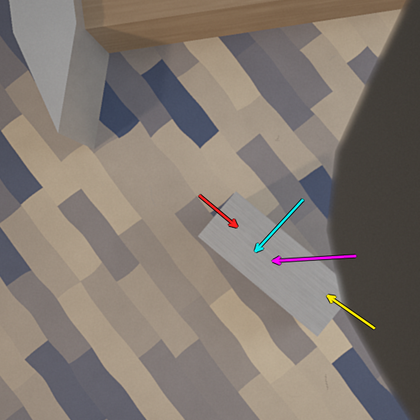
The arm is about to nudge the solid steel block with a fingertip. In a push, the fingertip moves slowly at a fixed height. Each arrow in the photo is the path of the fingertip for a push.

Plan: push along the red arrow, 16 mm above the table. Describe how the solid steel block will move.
It slides along with almost no turn.
